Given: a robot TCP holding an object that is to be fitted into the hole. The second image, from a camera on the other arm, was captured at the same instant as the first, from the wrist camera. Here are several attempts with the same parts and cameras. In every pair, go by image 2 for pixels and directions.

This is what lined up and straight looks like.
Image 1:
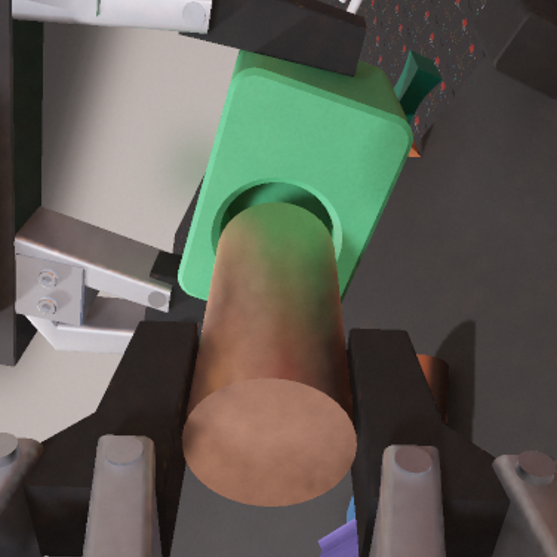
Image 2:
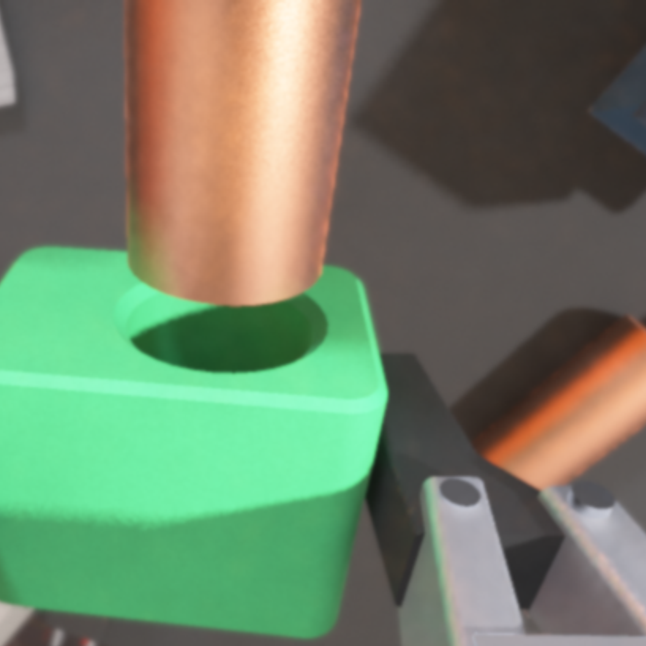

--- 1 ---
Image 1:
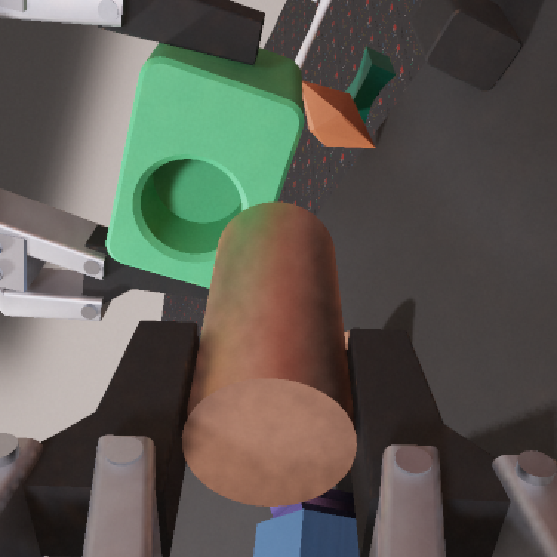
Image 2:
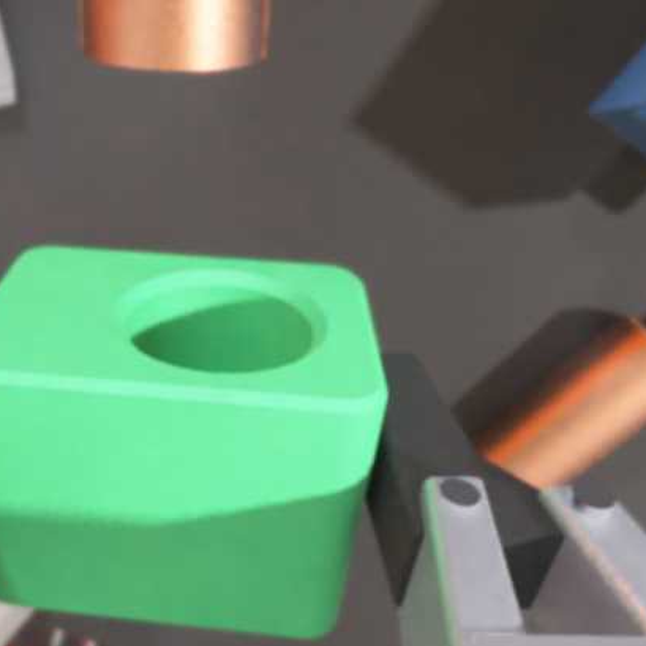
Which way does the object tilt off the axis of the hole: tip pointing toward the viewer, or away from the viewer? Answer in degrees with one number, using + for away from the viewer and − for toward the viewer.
0
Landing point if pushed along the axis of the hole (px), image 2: (168, 252)

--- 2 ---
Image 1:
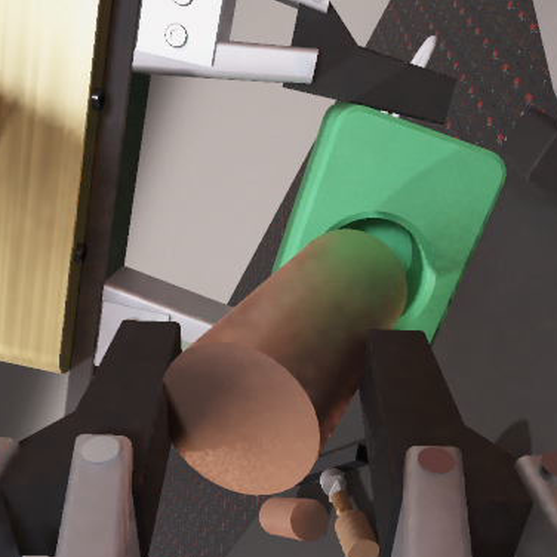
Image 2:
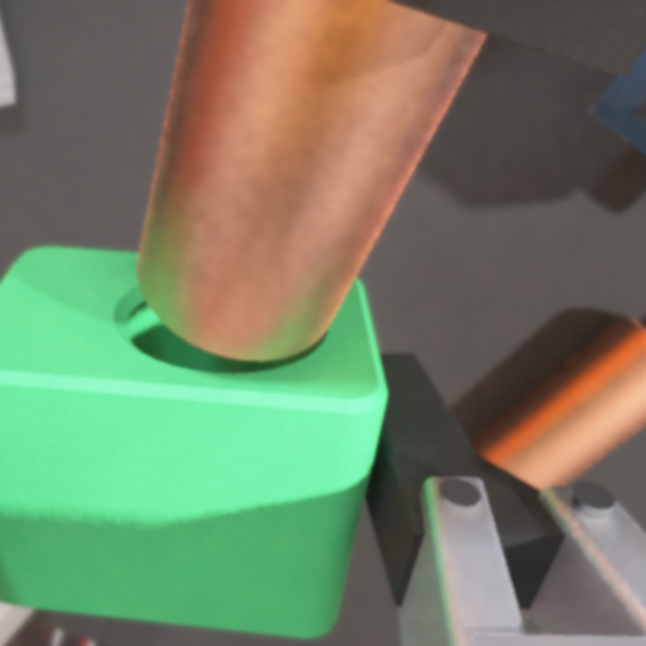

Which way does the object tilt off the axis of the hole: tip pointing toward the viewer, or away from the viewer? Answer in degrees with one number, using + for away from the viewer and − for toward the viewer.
19
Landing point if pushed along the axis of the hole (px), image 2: (232, 336)
